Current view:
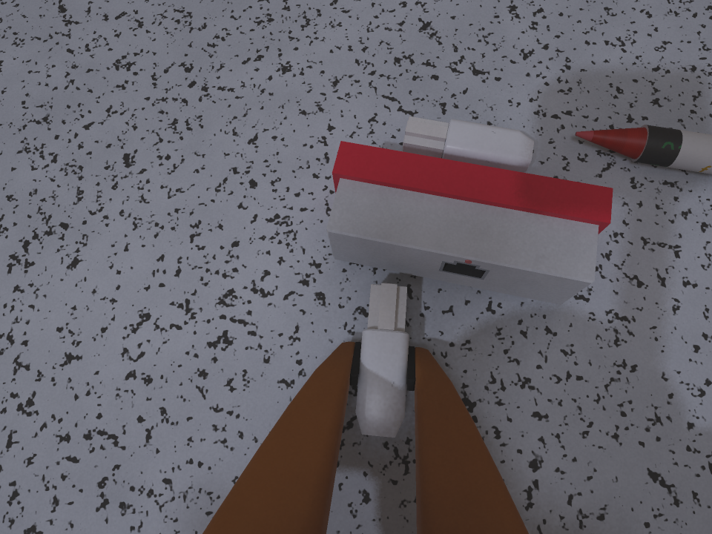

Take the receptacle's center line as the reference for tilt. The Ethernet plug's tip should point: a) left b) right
b

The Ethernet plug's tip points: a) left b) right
a

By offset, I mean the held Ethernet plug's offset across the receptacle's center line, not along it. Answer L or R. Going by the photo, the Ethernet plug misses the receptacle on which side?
L

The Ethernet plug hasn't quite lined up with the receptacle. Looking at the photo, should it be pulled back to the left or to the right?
It should be pulled back to the right.

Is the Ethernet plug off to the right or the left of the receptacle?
It's off to the left.

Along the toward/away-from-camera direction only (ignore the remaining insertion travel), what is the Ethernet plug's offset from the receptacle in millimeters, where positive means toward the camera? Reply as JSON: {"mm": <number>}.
{"mm": -6.4}

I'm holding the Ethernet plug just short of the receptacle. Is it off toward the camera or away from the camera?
It's off away from the camera.

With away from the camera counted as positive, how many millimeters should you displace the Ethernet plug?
-6.4 mm
